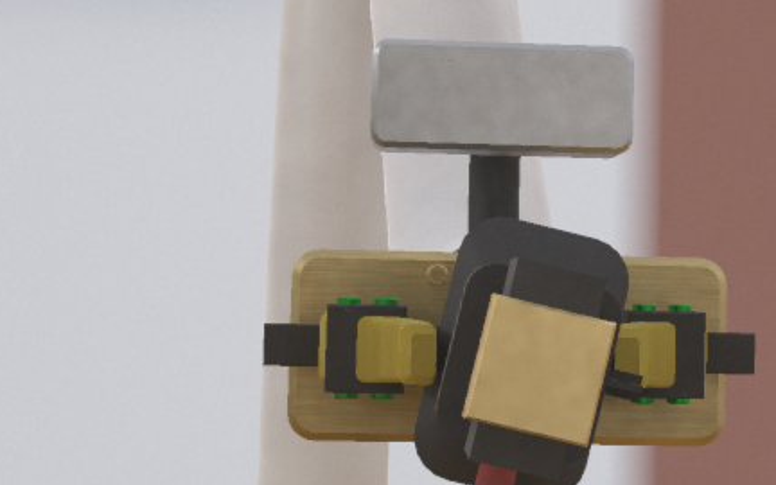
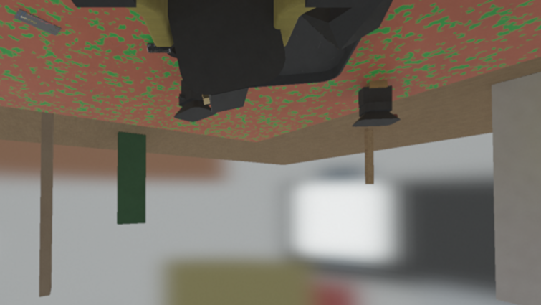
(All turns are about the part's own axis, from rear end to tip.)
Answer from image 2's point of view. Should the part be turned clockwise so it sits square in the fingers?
yes
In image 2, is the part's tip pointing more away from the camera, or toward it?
away
